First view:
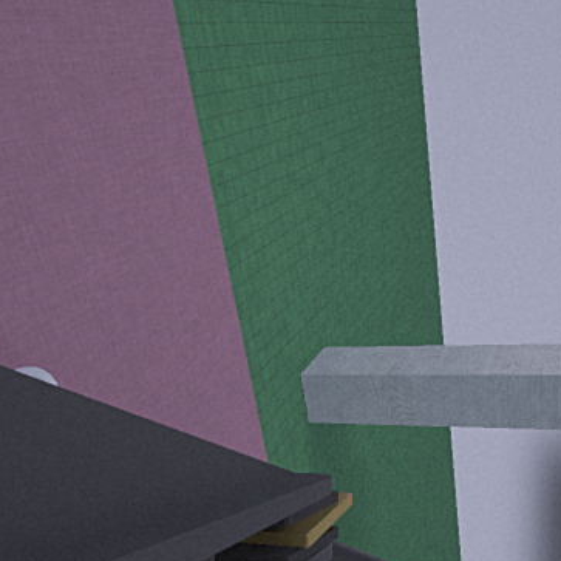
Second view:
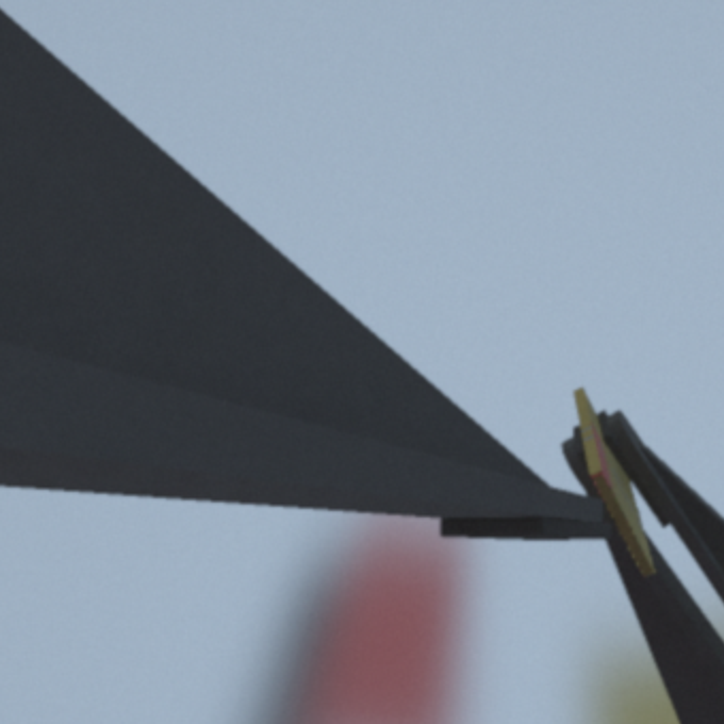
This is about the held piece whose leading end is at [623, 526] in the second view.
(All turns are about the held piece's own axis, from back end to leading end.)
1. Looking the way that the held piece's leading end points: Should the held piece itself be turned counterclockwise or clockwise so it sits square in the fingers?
Clockwise
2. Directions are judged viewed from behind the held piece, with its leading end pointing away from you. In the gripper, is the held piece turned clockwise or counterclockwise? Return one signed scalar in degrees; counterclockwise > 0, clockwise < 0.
7
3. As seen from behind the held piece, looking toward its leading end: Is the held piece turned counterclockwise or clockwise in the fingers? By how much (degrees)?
7° counterclockwise
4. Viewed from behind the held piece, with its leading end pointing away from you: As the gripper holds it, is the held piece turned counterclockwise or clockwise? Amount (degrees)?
7° counterclockwise
